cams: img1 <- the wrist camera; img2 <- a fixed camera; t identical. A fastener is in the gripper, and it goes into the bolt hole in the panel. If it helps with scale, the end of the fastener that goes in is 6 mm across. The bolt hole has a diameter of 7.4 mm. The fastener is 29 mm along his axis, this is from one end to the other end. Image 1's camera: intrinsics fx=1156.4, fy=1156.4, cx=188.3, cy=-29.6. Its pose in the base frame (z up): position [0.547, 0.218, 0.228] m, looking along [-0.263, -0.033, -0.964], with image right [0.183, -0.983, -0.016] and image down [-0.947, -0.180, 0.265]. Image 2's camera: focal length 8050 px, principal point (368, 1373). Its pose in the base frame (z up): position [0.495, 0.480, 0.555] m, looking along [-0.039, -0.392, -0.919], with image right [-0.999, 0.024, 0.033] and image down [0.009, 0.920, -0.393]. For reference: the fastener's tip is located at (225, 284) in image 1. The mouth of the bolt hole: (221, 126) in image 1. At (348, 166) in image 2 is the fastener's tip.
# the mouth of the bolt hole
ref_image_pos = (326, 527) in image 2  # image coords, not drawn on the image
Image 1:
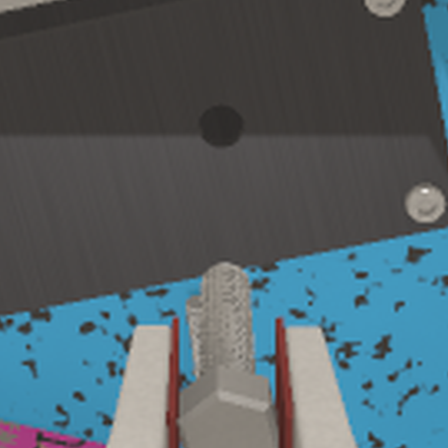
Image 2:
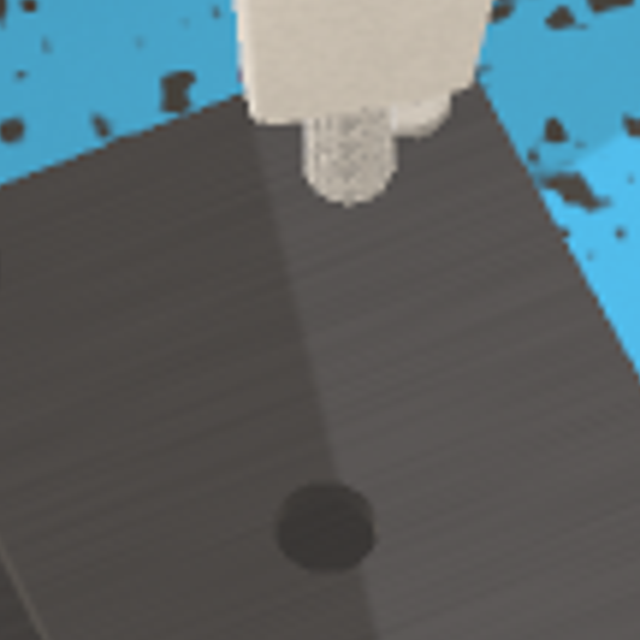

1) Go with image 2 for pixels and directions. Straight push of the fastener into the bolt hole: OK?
Yes. It's lined up and straight, so push it straight in.

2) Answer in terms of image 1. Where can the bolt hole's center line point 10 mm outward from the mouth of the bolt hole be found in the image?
(221, 152)

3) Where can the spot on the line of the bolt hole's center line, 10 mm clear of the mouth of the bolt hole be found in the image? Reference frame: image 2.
(330, 456)

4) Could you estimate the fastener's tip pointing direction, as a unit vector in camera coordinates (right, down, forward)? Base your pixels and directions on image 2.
[-0.04, 0.39, 0.92]

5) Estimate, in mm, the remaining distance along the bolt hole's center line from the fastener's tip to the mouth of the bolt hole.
48 mm

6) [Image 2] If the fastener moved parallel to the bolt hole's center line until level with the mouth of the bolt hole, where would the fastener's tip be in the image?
(327, 527)

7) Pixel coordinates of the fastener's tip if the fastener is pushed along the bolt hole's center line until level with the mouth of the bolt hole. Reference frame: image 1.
(221, 127)

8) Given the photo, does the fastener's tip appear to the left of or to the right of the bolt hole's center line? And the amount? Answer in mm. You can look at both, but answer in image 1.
0 mm
